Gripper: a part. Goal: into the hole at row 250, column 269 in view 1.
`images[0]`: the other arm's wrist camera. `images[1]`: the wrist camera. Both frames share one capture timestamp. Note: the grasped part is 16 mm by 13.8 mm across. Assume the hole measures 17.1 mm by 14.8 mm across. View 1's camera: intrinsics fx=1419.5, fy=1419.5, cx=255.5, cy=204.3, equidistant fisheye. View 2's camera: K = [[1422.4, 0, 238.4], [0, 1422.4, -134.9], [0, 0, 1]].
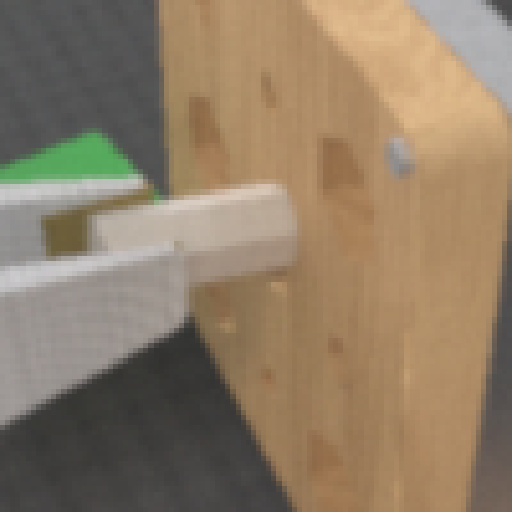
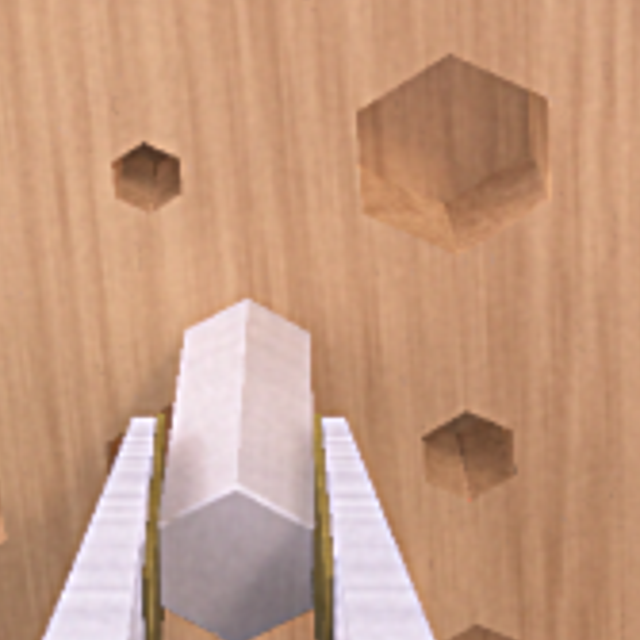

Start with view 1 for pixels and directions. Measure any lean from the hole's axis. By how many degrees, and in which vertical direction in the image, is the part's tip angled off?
4° down
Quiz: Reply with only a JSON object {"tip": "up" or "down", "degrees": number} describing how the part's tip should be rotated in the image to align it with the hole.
{"tip": "up", "degrees": 4}
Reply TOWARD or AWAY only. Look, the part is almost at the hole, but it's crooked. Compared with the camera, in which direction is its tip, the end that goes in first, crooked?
AWAY
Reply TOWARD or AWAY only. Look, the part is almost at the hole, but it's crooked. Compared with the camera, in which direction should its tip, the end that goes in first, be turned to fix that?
TOWARD
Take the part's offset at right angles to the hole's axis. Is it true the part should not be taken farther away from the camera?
No
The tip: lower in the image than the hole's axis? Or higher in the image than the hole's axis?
higher
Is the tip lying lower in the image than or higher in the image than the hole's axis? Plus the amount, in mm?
higher, 4.3 mm
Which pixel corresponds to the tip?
(284, 222)
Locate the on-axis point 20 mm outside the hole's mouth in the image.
(172, 276)
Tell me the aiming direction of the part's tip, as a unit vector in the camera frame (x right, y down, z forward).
[0.93, -0.17, 0.31]
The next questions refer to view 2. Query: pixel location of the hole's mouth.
(177, 474)
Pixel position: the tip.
(247, 363)
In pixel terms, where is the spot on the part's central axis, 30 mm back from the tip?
(238, 531)
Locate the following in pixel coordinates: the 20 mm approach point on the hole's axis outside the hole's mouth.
(167, 603)
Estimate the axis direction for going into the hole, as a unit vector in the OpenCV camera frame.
[0.01, -0.24, 0.97]
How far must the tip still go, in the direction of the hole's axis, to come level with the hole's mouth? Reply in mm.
0.7 mm
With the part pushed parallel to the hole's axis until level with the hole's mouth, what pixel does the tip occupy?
(247, 359)
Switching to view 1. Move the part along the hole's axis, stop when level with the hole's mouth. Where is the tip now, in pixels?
(287, 222)
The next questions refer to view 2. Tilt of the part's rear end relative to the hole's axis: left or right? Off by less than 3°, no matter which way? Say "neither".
neither
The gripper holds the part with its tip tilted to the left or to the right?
The tip is tilted to the right.
